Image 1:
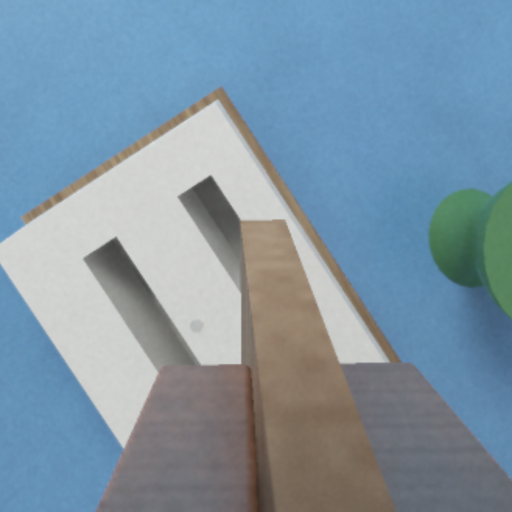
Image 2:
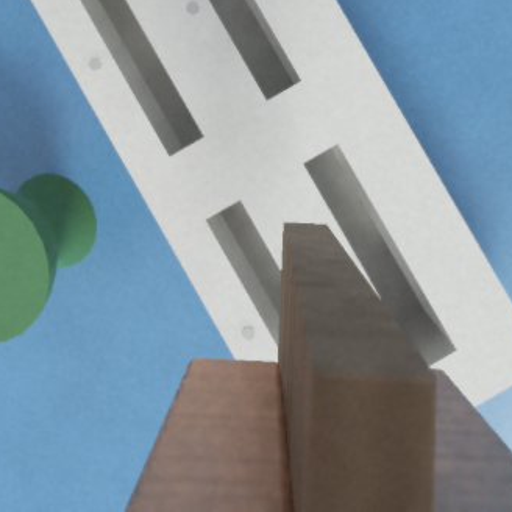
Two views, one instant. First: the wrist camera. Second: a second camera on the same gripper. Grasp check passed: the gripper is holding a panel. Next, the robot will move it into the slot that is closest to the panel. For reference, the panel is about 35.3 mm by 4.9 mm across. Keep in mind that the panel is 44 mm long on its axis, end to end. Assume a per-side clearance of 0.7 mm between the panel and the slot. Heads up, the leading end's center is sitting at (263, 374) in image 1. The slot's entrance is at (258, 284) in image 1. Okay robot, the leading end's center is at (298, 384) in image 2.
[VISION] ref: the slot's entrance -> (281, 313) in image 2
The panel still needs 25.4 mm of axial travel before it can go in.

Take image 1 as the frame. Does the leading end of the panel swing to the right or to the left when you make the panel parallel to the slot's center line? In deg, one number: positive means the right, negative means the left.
+1
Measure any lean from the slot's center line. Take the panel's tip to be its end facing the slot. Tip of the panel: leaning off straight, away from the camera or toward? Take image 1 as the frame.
Toward
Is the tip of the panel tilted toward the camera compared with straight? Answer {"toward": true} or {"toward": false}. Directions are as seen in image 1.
{"toward": true}
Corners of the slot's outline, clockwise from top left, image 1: (177, 196), (211, 174), (340, 371), (306, 393)
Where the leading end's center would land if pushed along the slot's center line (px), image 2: (287, 305)
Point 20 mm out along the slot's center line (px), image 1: (267, 342)
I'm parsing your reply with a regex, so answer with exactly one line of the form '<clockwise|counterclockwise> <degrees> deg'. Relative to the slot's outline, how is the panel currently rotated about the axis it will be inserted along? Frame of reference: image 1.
clockwise 33 deg
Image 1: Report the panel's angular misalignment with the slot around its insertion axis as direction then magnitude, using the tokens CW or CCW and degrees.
CW 33
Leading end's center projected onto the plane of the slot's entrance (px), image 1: (254, 292)
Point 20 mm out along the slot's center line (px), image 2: (288, 372)
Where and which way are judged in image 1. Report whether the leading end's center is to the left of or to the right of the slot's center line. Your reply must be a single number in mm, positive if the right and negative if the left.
-1
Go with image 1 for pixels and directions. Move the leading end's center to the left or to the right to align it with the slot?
Right
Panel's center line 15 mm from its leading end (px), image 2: (308, 456)
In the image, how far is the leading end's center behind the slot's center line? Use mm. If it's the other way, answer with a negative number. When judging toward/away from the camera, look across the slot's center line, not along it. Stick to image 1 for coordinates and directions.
+1
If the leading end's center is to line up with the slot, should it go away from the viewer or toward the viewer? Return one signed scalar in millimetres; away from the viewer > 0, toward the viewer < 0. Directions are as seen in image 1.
-1
